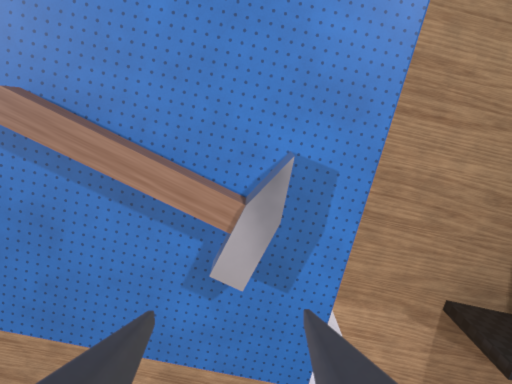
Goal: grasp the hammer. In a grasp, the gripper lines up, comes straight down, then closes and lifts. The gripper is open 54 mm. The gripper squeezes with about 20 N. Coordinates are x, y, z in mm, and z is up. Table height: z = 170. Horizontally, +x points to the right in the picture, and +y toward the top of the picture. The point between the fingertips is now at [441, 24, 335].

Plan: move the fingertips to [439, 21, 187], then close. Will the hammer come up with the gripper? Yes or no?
No
